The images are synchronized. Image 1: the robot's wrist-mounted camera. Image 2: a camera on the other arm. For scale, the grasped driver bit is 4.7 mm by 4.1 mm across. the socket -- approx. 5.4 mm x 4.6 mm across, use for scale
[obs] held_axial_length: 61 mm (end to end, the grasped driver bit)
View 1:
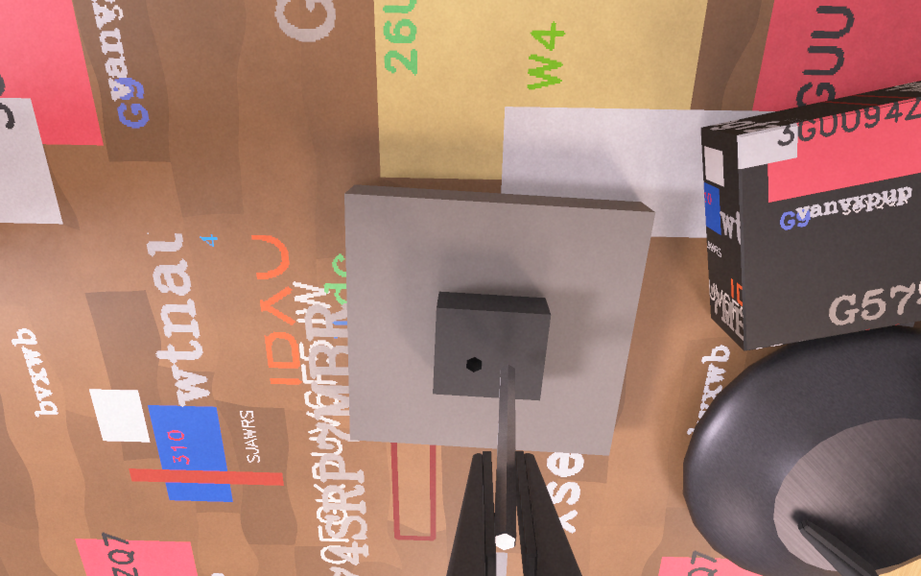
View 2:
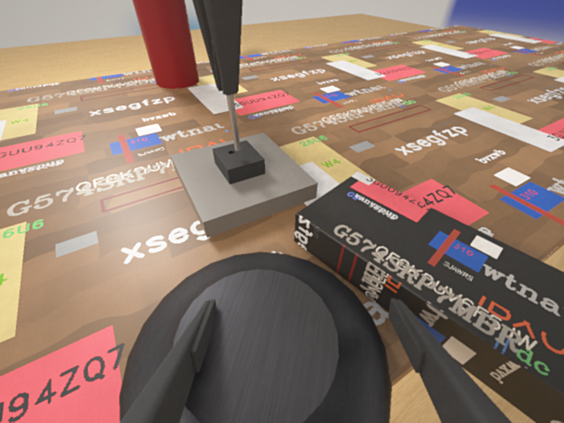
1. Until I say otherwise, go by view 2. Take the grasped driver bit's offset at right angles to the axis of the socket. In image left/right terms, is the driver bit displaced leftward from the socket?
No
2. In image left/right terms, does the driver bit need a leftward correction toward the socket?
Yes
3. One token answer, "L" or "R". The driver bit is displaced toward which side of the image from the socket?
R
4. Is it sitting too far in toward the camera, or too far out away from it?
Too far in toward the camera
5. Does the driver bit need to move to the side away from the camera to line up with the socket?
Yes
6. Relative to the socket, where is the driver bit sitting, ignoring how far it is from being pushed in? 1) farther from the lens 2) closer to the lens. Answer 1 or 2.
2
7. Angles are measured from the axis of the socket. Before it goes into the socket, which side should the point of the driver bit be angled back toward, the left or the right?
It should be angled back toward the left.
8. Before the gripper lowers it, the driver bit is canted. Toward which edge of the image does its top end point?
Left
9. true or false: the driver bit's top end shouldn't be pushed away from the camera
true
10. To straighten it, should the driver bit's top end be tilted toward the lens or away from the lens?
Toward the lens, 3 degrees.
